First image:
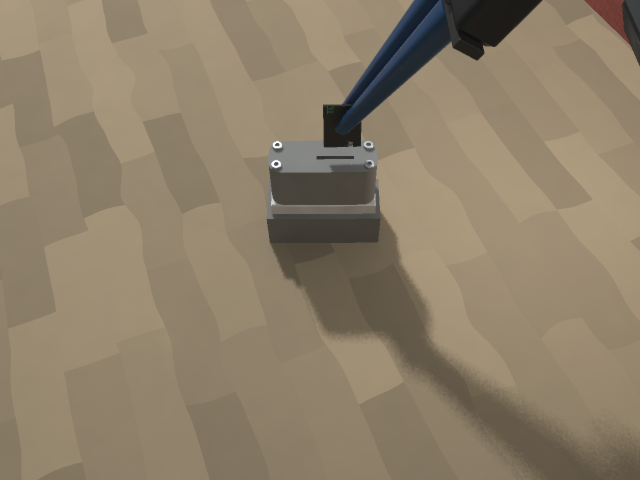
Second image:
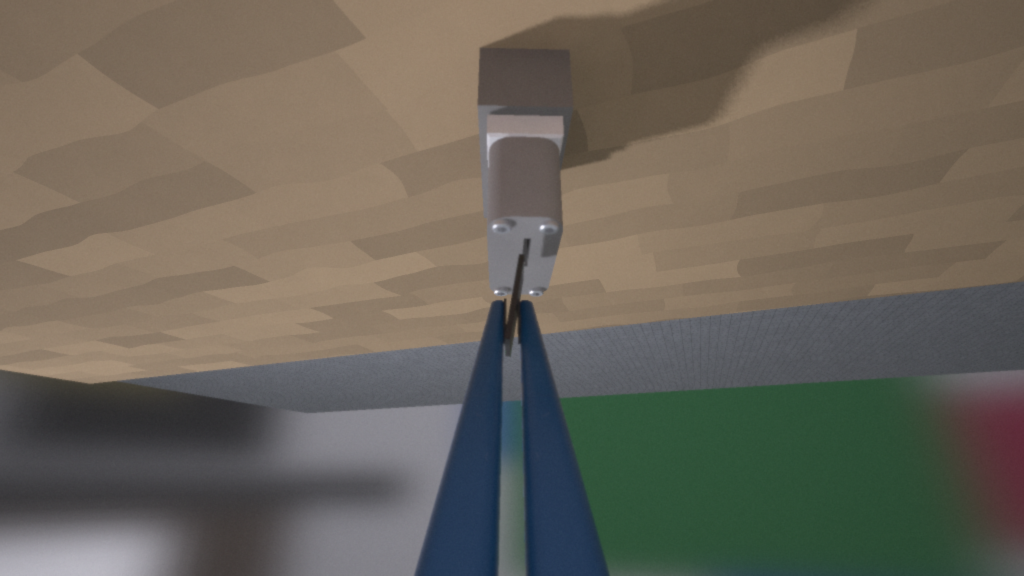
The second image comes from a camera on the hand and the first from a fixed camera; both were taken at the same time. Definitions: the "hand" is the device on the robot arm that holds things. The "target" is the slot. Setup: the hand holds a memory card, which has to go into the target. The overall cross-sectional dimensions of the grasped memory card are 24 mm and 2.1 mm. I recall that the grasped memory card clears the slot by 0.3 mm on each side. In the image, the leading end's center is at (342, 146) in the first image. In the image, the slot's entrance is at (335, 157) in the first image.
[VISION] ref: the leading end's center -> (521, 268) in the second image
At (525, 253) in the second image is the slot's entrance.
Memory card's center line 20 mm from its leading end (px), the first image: (342, 121)
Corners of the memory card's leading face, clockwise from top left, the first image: (323, 145), (360, 144), (360, 146), (323, 147)
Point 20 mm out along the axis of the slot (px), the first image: (335, 136)
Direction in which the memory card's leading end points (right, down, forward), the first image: [0.02, 0.69, 0.72]
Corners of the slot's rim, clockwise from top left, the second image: (523, 238), (531, 238), (527, 266), (520, 266)
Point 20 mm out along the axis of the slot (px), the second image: (526, 300)
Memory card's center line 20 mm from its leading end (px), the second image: (513, 316)
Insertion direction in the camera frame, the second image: [0.00, -0.92, 0.39]
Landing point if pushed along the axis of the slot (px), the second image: (521, 248)
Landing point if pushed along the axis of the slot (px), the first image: (342, 155)
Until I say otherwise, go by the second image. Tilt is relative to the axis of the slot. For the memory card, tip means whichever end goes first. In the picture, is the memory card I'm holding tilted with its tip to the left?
No
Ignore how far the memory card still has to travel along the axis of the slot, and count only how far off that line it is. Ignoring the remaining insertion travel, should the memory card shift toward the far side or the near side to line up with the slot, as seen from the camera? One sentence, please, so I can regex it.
It should shift toward the far side.
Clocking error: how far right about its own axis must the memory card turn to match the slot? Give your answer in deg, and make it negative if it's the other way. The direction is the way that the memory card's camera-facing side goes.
2
